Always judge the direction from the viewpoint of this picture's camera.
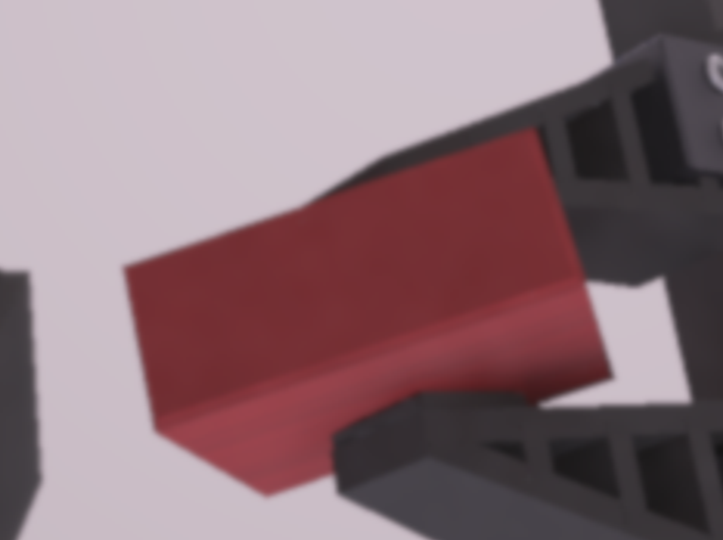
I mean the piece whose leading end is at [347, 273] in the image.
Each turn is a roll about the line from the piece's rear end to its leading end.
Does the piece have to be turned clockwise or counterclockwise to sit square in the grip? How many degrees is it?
Clockwise, 7°
